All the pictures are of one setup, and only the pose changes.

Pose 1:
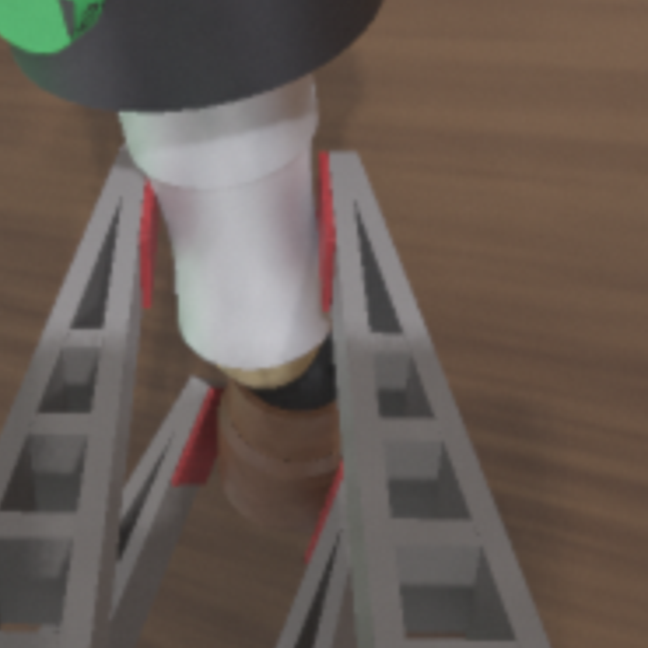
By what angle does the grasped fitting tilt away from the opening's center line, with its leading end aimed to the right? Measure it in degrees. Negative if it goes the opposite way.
9

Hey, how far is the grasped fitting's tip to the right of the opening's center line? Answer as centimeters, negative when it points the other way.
-0.37

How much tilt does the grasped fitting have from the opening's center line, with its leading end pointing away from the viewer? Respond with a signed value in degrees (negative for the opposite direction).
0

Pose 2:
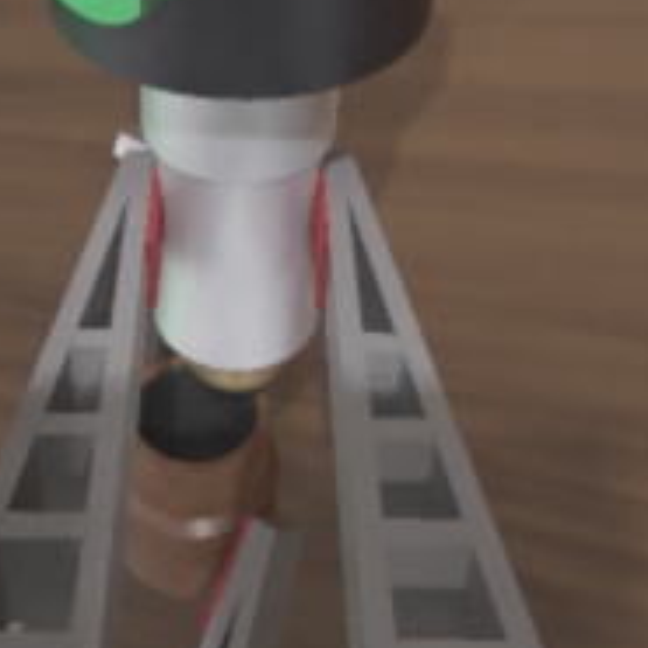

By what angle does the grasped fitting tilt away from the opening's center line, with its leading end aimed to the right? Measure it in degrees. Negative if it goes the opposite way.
0

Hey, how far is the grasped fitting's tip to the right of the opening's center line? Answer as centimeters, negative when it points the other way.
0.50

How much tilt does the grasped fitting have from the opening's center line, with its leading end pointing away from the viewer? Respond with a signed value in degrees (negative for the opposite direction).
0

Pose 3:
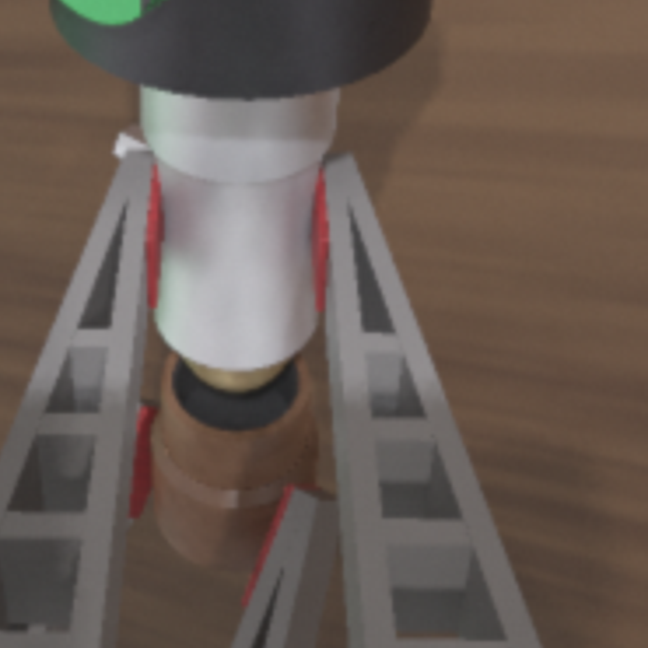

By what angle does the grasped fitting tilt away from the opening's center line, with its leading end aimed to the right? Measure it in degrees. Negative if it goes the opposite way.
0

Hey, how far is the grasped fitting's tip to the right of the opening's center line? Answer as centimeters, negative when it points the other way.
0.00

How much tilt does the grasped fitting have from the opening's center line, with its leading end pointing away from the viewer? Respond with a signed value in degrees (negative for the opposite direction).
0

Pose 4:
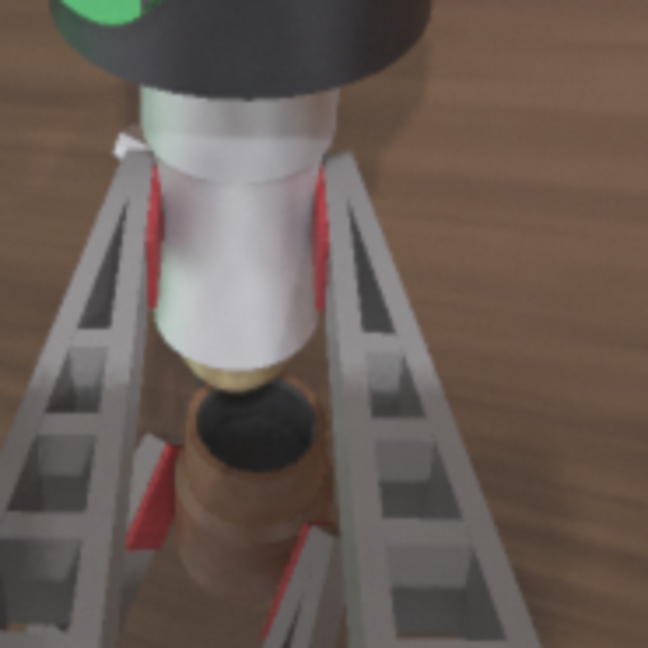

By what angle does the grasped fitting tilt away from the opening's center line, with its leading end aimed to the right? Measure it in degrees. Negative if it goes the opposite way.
1

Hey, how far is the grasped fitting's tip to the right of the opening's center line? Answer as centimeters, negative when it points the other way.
-0.29

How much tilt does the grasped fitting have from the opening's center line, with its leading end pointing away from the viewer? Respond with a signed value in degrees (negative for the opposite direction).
0

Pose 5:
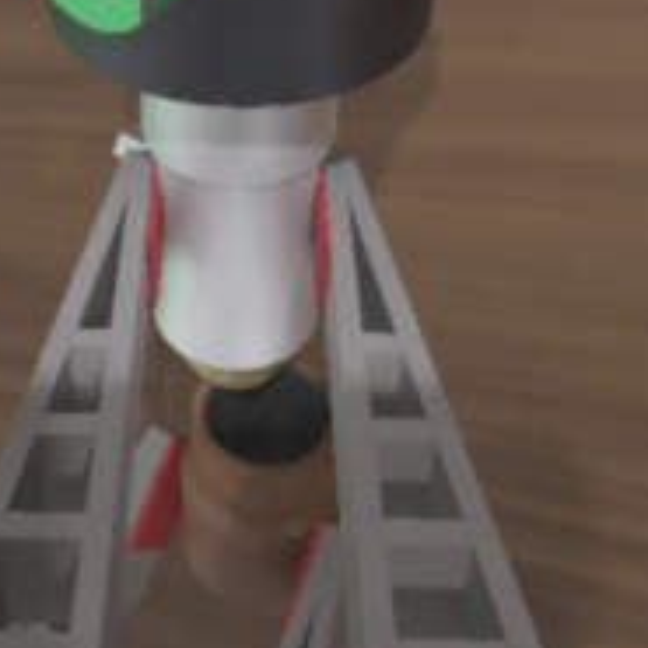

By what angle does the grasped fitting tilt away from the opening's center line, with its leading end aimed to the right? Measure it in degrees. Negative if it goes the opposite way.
0

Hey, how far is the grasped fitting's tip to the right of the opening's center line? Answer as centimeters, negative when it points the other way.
-0.40

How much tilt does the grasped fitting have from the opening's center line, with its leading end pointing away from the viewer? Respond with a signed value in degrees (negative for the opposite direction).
1

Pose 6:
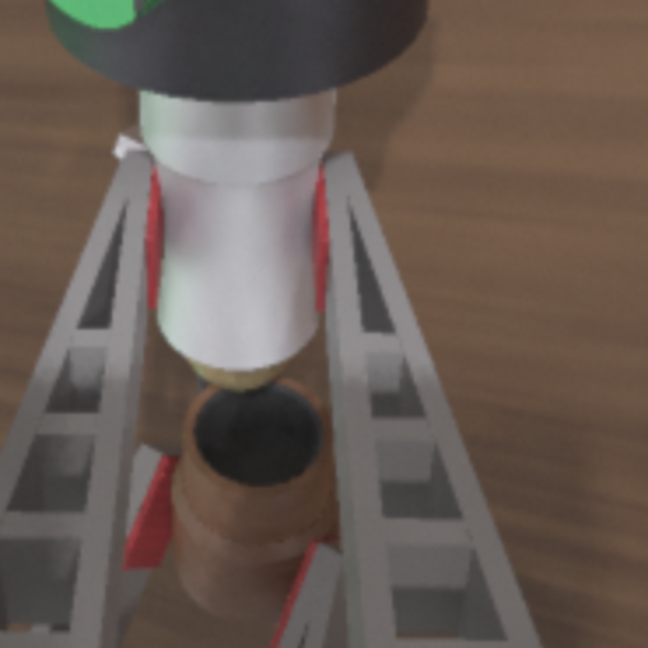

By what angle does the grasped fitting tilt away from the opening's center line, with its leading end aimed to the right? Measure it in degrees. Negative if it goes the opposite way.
1

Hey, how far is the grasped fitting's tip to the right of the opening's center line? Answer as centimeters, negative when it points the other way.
-0.26

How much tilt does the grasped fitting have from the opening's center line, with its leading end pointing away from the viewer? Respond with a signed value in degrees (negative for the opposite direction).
0

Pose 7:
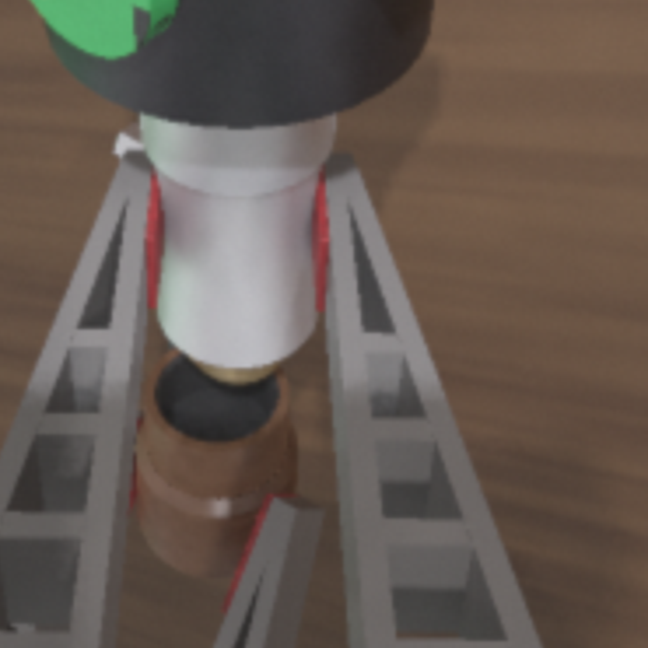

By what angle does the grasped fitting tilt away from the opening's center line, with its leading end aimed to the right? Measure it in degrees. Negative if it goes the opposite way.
1

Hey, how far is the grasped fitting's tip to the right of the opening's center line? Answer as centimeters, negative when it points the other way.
0.26

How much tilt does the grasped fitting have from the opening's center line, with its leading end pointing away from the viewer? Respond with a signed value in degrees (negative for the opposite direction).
4

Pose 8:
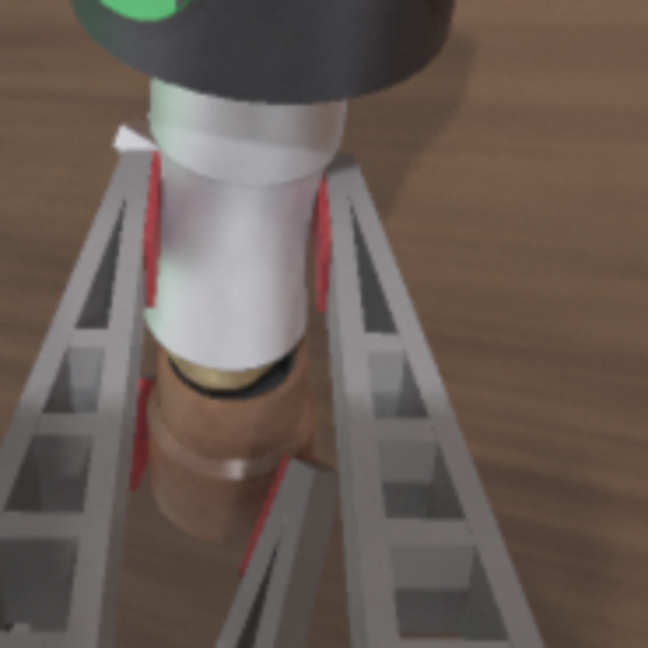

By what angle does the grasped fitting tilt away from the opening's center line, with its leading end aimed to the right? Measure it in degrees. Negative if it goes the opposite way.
-4

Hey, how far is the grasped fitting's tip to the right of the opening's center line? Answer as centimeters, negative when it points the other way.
-0.14

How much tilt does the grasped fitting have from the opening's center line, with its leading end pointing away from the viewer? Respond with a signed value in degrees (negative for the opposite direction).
0
